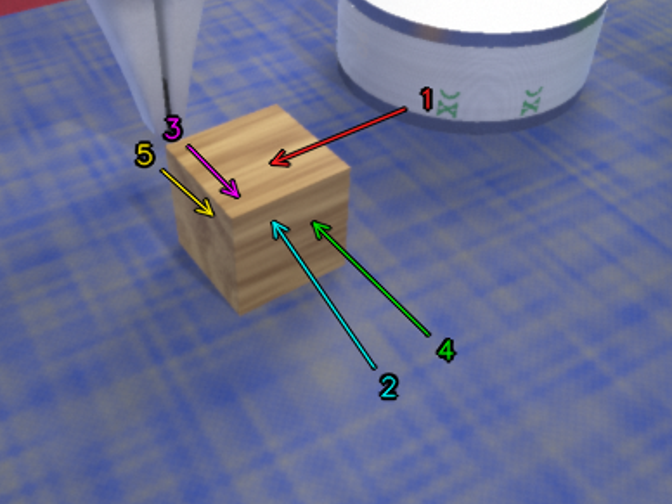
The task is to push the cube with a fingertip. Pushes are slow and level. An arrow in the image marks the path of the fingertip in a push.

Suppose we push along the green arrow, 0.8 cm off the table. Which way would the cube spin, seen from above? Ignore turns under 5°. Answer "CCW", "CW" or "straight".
CCW
